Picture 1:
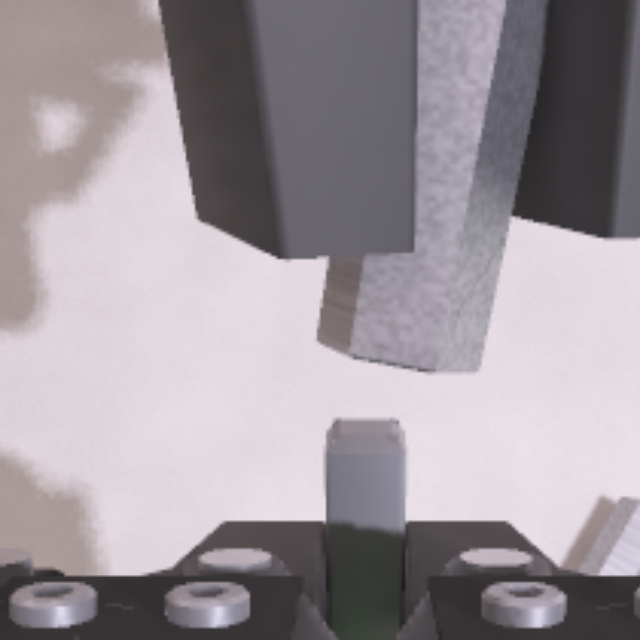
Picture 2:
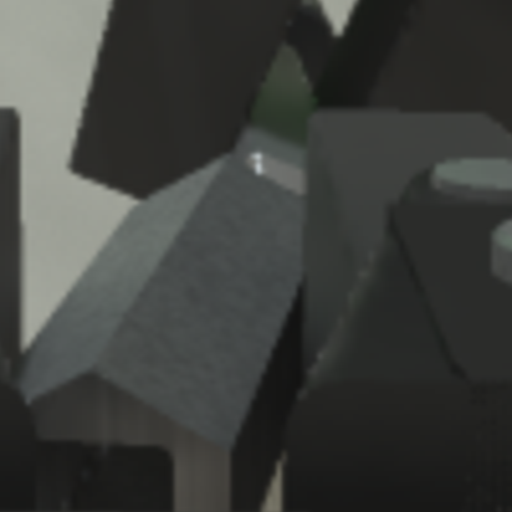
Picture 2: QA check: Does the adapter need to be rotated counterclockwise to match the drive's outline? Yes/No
No

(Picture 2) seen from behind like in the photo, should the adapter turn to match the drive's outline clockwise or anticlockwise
clockwise

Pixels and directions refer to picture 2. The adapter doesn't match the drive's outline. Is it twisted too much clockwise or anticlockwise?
anticlockwise

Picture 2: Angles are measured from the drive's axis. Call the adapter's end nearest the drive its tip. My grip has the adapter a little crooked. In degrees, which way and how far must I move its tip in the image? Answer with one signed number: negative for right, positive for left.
12°

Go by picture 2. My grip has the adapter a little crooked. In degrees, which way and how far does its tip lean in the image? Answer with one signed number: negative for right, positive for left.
-12°

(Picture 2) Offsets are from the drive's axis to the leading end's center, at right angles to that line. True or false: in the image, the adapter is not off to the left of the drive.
False

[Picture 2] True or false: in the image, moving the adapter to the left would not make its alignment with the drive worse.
False
